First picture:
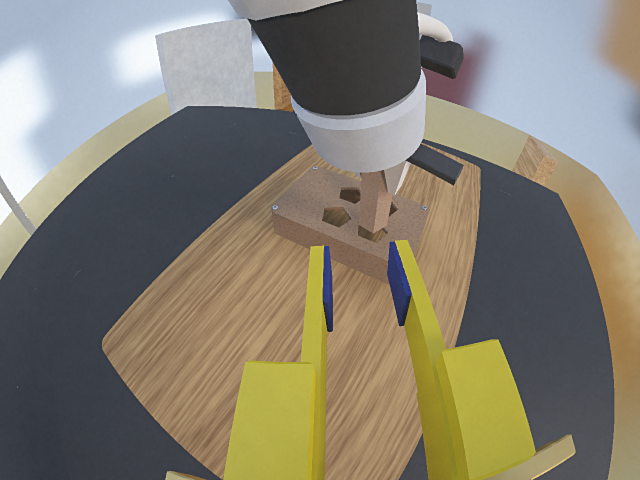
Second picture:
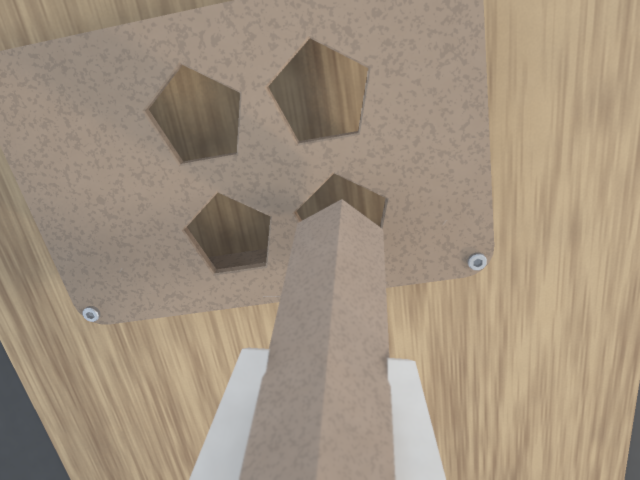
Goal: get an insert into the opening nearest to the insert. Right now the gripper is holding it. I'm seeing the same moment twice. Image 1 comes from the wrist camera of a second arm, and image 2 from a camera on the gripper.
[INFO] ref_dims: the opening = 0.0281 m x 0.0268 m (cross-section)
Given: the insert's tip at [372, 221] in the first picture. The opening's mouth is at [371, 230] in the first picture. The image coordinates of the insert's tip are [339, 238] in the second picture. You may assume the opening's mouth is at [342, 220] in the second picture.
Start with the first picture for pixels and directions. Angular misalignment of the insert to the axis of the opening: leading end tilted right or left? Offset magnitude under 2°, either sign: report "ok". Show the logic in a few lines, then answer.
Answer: Leading end at [372, 221]
50 mm back along its center line: [377, 178]
If it were straight, that would be at [384, 174]
The difference has a component of 5.5 px left
At about 1.38 px/mm, that's 5.5 / 1.38 = 4.0 mm
Its back end leans asin(4.0 / 50) = 5° that way, so its leading end points right
Answer: Right
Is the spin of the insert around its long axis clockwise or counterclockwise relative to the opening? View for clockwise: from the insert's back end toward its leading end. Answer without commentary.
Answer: Clockwise
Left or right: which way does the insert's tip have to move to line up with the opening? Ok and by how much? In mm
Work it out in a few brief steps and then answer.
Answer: Leading end at [372, 221], opening at [371, 230]
Gap along the axis ≈ 11.1 mm
Pushed straight in, it lands at [370, 230]
Its miss has a component of 1.1 px left
Scale that way ≈ 1.11 px/mm
Offset = 1.1 / 1.11 = 1.0 mm
Answer: Right, 1.0 mm
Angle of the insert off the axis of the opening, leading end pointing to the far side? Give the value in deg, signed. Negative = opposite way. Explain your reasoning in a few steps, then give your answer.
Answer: If it were straight, the insert would be seen about 46° from end-on
It's seen about 39° from end-on
Its back end leans 46 - 39 = 7° to the near side, so its leading end points to the far side
Answer: +7
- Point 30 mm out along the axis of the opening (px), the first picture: [378, 205]
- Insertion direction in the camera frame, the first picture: [-0.03, 0.65, 0.76]
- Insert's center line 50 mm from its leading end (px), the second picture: [327, 377]
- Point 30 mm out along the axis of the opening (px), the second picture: [340, 266]
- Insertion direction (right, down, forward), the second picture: [0.06, -0.42, 0.91]
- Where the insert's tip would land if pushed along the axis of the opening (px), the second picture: [340, 223]
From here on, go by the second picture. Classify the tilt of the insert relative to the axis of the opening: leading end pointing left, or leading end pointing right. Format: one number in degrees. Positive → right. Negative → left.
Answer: +1
